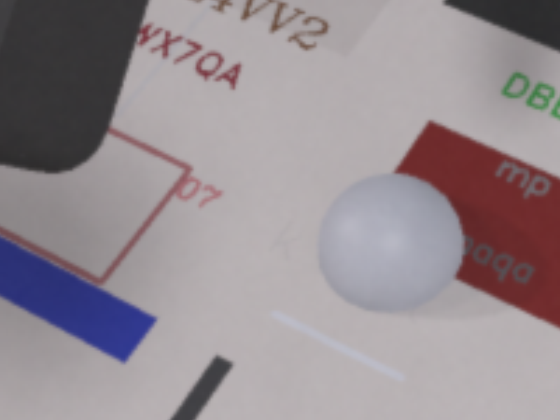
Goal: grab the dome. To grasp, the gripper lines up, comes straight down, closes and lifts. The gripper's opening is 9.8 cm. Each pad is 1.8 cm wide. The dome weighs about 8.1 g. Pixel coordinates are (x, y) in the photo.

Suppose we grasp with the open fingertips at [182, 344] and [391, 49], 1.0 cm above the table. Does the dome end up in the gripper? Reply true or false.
false
